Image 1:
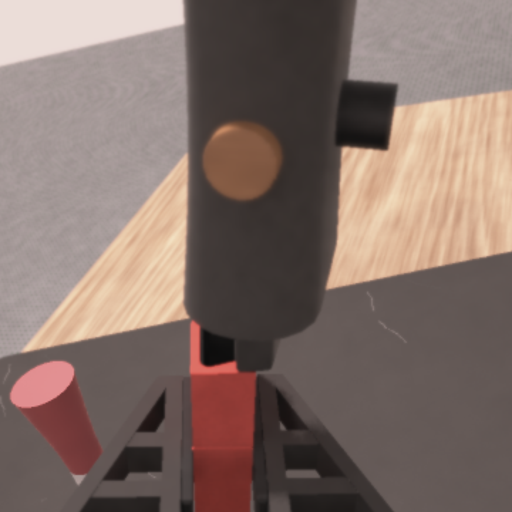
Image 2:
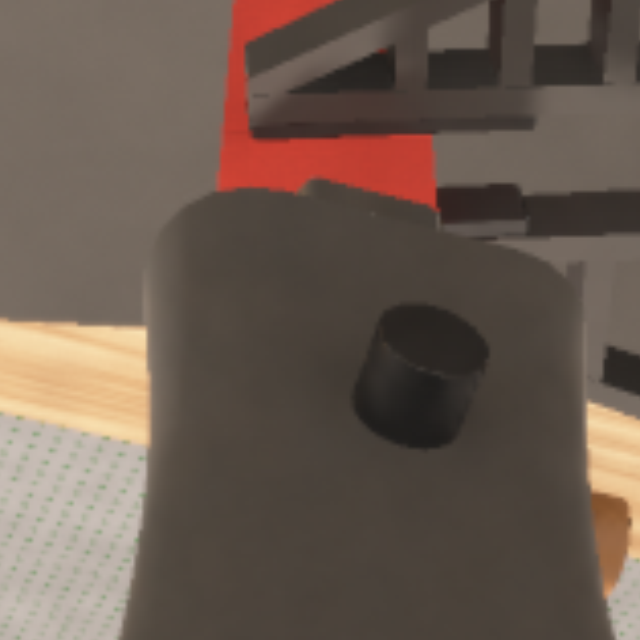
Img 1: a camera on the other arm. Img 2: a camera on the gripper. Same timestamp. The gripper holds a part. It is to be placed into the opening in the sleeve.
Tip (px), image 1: (262, 345)
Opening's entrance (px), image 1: (221, 334)
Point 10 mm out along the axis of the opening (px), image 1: (221, 277)
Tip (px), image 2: (366, 215)
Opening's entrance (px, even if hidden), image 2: (326, 274)
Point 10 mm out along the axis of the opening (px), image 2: (326, 345)
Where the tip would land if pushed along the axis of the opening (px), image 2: (366, 214)
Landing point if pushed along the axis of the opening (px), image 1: (262, 346)

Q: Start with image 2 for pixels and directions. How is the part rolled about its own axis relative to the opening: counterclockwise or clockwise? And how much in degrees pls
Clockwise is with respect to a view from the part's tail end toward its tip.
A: 16° clockwise

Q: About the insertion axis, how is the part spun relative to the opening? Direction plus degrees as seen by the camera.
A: CW 16°

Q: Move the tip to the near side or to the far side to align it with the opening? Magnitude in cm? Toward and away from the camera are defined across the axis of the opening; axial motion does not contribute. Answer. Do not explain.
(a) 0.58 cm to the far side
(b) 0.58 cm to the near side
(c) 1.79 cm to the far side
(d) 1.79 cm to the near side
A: a

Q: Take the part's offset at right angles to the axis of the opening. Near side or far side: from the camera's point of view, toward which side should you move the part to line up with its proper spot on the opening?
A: Far side
